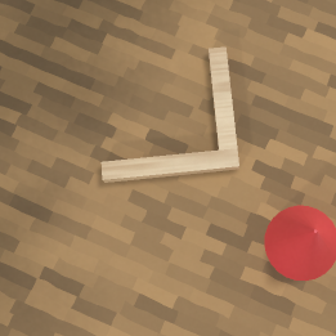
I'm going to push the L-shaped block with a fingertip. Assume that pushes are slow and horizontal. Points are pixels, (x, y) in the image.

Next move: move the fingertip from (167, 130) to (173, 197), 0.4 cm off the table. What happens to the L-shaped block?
It slides, and turns counterclockwise by about 15° (seen from above).
